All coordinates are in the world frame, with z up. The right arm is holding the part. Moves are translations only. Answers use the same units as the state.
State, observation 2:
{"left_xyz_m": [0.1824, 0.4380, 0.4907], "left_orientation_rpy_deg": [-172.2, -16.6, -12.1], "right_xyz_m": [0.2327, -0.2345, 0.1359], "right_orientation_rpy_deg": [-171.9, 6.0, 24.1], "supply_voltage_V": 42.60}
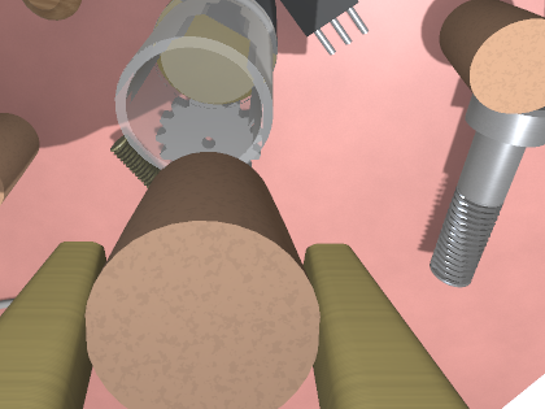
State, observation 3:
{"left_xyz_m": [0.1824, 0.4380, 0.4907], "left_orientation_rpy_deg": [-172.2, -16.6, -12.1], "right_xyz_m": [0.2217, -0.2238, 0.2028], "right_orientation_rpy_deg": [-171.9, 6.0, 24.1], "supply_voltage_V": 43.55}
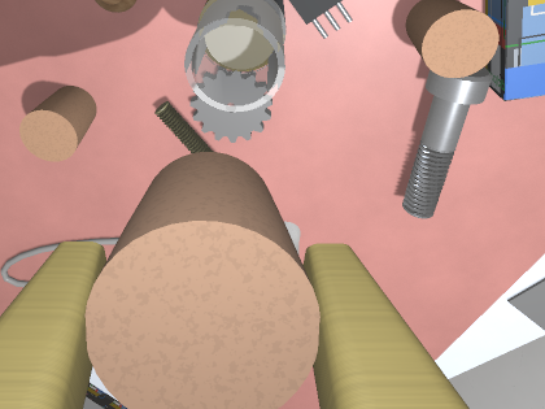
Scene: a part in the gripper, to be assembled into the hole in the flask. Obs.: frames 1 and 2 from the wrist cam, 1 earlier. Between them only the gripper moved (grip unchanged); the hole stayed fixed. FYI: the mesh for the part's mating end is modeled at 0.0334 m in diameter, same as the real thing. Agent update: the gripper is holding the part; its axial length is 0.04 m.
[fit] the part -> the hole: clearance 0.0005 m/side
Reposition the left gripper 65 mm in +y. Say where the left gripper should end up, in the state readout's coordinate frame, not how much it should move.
[0.1824, 0.5030, 0.4907]

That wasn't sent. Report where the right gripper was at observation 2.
[0.2327, -0.2345, 0.1359]

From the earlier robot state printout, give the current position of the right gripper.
[0.2217, -0.2238, 0.2028]
